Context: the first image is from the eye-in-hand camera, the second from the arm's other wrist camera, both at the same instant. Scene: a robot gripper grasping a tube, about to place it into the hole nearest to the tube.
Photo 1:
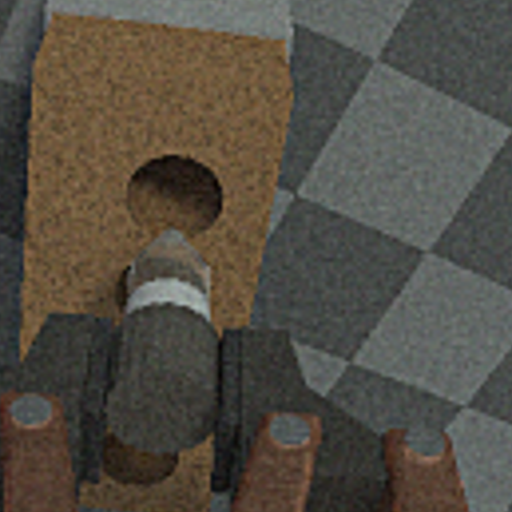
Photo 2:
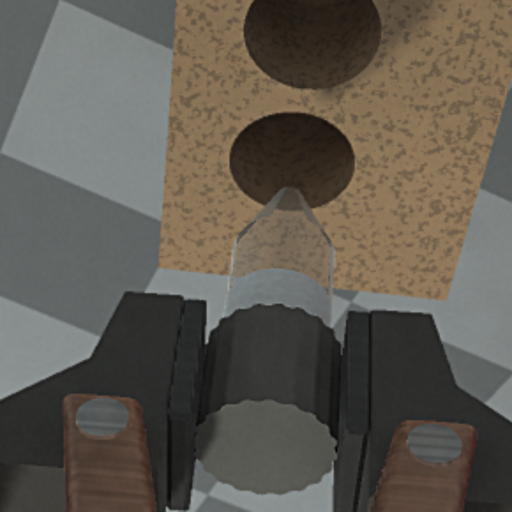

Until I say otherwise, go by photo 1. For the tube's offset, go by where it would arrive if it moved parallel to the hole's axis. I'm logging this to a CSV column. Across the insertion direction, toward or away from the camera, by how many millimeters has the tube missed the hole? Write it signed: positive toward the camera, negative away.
-1.8
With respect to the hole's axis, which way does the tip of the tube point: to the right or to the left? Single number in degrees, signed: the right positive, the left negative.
-0.8
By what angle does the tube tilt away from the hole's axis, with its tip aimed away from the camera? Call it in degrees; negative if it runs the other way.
-1.5
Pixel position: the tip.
(171, 236)
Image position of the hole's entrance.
(174, 198)
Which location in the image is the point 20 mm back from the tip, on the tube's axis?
(167, 321)
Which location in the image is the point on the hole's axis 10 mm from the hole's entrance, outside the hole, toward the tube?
(171, 233)
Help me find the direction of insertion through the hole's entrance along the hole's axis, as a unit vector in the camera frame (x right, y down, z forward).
[0.10, -0.65, 0.75]
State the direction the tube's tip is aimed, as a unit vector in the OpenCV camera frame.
[0.09, -0.67, 0.74]
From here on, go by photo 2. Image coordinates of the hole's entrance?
(291, 163)
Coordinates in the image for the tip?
(289, 196)
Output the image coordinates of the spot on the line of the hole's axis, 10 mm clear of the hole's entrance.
(287, 220)
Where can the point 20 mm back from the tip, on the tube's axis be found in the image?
(277, 320)
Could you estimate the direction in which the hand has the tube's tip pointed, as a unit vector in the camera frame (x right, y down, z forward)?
[0.12, -0.73, 0.67]
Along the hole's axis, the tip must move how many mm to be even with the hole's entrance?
8.0 mm
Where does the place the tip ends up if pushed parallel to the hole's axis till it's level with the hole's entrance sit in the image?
(292, 151)
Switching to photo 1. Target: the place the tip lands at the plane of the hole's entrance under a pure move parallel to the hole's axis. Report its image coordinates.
(173, 208)
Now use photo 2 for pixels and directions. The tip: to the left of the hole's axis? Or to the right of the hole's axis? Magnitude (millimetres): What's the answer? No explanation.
0.0 mm
